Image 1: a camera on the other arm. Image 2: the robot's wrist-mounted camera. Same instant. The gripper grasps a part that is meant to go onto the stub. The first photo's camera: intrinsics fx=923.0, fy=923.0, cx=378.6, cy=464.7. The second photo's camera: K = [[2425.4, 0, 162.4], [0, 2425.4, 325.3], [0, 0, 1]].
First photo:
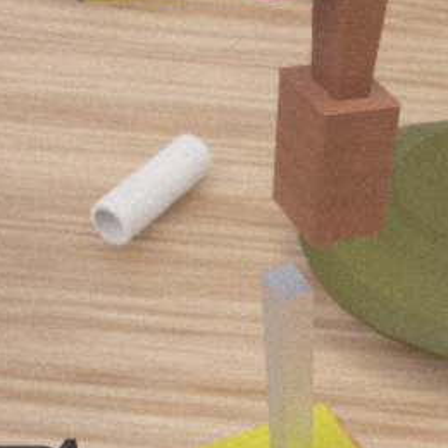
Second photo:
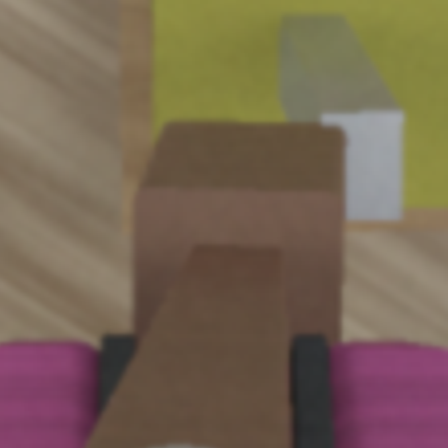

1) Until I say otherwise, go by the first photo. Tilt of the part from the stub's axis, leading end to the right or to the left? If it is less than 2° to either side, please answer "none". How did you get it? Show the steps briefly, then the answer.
Leading end at (326, 215)
20 mm back along its center line: (342, 61)
If it were straight, that would be at (328, 64)
The difference has a component of 14.6 px to the right
At about 8.83 px/mm, that's 14.6 / 8.83 = 1.7 mm
Its tail end leans asin(1.7 / 20) = 5° that way, so its leading end points to the left
So: left
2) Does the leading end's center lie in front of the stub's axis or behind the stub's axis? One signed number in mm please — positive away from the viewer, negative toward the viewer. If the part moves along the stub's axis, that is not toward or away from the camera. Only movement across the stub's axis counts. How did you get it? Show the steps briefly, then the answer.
The first photo: leading end at (326, 215), stub at (286, 280)
The second photo: leading end at (252, 226), stub at (361, 166)
Let g be the gap along the axis, d the offset away from the first photo's camera, and s the offset to the right in the first photo
s ≈ 5.2 mm
In the first photo it looks 8.2 mm out along the axis: 0.78 g + 0.62 d - 0.02 s = 8.2
In the second photo it looks -6.9 mm across the axis (right is positive): -0.78 d - 0.63 s = -6.9
Solving: g = 7.0 mm, d = 4.6 mm
So: 4.6
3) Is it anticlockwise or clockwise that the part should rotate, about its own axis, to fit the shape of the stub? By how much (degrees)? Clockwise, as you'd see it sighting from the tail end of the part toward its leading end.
1° anticlockwise
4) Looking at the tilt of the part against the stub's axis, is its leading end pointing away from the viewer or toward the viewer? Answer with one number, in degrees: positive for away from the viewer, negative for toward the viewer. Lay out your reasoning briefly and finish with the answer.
Leading end at (326, 215)
20 mm back along its center line: (342, 61)
If it were straight, that would be at (328, 64)
The difference has a component of 4.1 px away from the viewer
At about 4.23 px/mm, that's 4.1 / 4.23 = 1.0 mm
Its tail end leans asin(1.0 / 20) = 3° that way, so its leading end points toward the viewer
So: -3
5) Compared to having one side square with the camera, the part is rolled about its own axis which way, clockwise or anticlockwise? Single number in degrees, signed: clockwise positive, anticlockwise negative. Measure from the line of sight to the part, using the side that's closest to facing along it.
-30
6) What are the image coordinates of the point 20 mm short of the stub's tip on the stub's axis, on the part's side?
(282, 141)
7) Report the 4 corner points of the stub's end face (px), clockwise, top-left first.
(260, 271), (291, 262), (313, 289), (281, 300)
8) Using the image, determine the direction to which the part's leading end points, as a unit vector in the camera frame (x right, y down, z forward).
[-0.13, 0.68, 0.72]
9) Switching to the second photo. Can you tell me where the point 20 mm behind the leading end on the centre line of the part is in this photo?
(234, 326)
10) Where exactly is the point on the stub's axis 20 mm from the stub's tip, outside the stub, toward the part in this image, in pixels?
(399, 249)
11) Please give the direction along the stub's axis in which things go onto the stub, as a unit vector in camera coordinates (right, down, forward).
[-0.02, -0.27, 0.96]
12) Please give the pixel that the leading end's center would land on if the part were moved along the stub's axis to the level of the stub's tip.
(245, 199)
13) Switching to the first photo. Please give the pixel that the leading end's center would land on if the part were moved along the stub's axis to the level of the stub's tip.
(325, 259)
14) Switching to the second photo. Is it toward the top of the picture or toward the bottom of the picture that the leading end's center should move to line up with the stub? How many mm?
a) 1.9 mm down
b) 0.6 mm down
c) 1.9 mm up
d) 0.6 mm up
c
